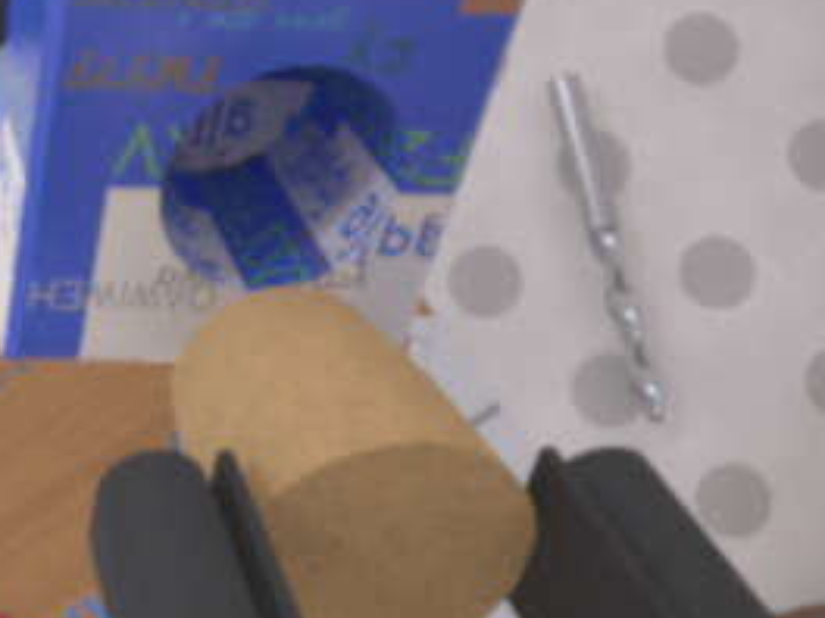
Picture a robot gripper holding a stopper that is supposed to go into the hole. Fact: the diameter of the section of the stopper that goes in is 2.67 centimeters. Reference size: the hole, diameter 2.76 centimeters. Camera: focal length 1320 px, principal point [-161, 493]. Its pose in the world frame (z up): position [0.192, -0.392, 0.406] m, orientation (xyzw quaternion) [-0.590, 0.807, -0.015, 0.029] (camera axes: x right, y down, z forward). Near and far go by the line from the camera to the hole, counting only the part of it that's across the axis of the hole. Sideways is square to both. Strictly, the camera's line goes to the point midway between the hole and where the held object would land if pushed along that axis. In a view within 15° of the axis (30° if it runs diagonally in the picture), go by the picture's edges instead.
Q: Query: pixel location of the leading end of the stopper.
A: [271, 374]

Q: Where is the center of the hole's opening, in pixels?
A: [282, 185]

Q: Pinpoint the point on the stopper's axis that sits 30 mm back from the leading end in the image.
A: [366, 547]

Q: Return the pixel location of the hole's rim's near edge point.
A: [232, 87]

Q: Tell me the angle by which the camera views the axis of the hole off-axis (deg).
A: 32°

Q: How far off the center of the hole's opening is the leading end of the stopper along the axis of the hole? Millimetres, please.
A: 14.2 mm

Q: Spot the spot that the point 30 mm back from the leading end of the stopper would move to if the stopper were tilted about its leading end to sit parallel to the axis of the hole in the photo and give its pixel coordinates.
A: [357, 553]

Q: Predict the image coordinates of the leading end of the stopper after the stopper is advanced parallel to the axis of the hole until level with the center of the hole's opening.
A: [239, 308]

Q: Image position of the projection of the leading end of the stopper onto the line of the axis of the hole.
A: [319, 246]

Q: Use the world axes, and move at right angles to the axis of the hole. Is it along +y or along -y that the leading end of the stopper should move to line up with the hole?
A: -y

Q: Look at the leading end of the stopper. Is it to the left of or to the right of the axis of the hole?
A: left

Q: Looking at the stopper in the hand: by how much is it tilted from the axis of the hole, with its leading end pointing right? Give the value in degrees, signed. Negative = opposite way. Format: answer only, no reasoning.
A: -2

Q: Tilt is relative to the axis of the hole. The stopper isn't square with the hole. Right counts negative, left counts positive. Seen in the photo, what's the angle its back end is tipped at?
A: -2°

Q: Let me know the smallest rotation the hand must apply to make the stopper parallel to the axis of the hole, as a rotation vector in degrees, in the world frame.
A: [-1, -1, -1]

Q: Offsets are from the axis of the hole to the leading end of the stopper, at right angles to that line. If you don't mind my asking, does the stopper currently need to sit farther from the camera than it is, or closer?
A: closer

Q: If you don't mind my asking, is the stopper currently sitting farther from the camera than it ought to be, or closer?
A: farther

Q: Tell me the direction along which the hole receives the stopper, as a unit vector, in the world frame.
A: [0.65, -0.17, -0.74]

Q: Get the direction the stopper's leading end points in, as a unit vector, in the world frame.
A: [0.64, -0.14, -0.75]
